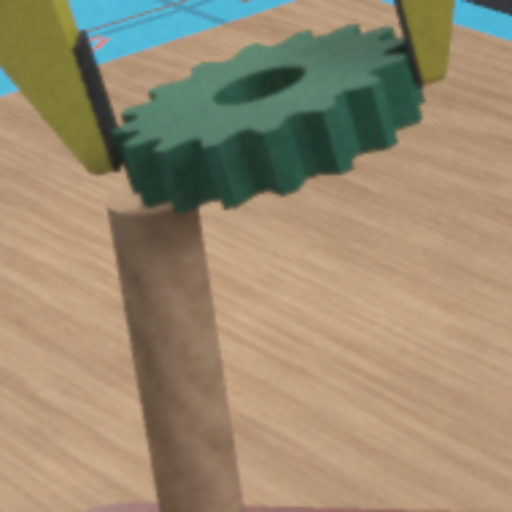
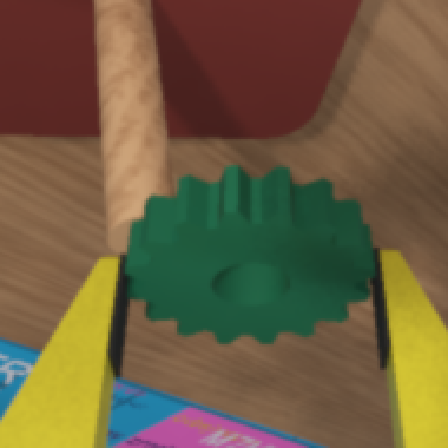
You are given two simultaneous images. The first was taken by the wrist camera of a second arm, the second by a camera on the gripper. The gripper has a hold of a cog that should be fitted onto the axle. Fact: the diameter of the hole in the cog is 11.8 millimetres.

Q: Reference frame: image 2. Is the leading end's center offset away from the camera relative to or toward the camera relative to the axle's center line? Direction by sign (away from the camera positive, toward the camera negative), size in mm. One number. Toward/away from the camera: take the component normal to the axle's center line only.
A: -0.6
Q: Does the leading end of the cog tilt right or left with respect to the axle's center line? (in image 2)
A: Right
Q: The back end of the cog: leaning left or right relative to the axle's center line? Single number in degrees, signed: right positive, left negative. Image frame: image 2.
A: -9.5
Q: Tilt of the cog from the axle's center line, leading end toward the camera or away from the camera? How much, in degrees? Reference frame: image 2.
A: Away, 1.3 degrees
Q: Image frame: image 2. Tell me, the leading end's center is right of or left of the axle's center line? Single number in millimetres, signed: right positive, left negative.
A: 16.4
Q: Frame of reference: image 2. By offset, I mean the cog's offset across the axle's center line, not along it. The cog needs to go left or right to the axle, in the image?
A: Left
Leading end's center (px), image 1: (278, 146)
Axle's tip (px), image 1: (151, 196)
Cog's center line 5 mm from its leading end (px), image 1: (266, 108)
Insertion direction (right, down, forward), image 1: [0.12, 0.83, 0.54]
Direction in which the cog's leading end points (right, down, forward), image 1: [0.28, 0.82, 0.50]
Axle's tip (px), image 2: (143, 236)
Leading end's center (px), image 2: (251, 239)
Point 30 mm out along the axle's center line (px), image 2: (161, 428)
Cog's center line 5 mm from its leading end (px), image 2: (251, 267)
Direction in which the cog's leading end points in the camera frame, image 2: [-0.04, -0.69, 0.72]
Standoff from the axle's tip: 4.3 mm
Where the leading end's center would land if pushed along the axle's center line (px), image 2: (246, 216)
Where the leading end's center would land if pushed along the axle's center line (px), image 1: (282, 180)
